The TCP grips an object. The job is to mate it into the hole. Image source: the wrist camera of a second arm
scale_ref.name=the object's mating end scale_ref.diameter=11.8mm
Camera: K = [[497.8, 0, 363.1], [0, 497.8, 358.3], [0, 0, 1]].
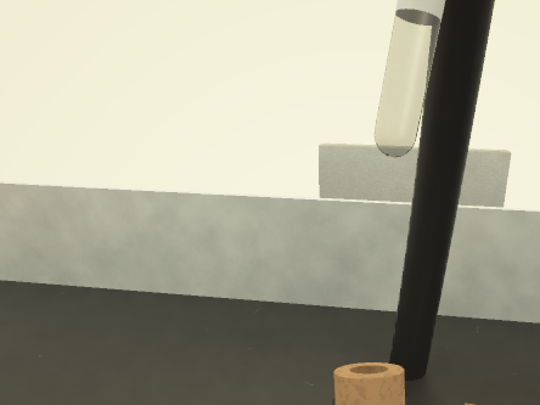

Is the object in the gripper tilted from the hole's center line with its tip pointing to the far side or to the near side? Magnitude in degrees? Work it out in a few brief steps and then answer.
If it were straight, the object would be seen about 101° from end-on
It's seen about 92° from end-on
Its tail end leans 101 - 92 = 9° to the near side, so its tip points to the far side
Final answer: Far side, 9°
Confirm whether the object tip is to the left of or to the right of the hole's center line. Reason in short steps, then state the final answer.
Tip at x=391, y=156, hole at x=369, y=369
Gap along the axis ≈ 62.4 mm
Pushed straight in, it lands at x=395, y=375
Its miss has a component of 26.1 px right
Scale that way ≈ 3.21 px/mm
Offset = 26.1 / 3.21 = 8.1 mm
Final answer: Right
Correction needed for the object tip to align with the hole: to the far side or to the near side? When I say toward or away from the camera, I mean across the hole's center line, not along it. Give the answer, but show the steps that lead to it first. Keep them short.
Tip at x=391, y=156, hole at x=369, y=369
Gap along the axis ≈ 62.4 mm
Pushed straight in, it lands at x=395, y=375
Its miss has a component of 7.0 px to the near side
Scale that way ≈ 0.71 px/mm
Offset = 7.0 / 0.71 = 9.9 mm
Final answer: Far side
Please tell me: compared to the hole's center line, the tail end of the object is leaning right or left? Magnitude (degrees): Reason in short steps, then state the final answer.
Tip at x=391, y=156
30 mm back along its center line: x=415, y=32
If it were straight, that would be at x=388, y=37
The difference has a component of 25.5 px right
At about 3.84 px/mm, that's 25.5 / 3.84 = 6.6 mm
Its tail end leans asin(6.6 / 30) = 13° that way, so its tip points left
Final answer: Right, 13°
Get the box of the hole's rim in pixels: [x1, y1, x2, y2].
[349, 365, 388, 373]
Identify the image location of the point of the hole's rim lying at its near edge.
x=368, y=373
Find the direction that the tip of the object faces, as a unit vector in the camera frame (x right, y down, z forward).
[-0.19, 0.92, 0.35]
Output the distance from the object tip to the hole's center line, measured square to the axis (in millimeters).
12.8 mm
